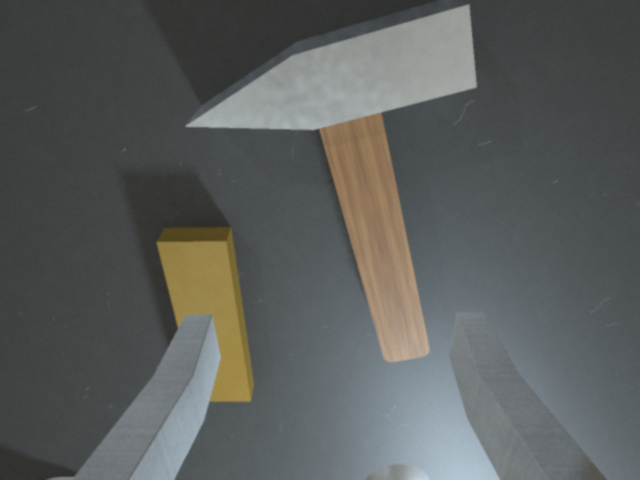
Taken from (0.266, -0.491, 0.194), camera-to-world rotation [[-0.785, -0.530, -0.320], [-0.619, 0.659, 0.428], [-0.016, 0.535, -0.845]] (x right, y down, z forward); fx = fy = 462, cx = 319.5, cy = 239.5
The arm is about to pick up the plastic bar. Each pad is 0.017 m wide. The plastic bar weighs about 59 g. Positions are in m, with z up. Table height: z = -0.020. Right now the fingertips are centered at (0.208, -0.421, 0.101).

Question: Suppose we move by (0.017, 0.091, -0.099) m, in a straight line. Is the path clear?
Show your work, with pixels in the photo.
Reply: Path of the gripper's tip: (333, 336) to (198, 286)
Height above the table: 0.121 m to 0.022 m
Nothing is in the way.
Answer: Yes
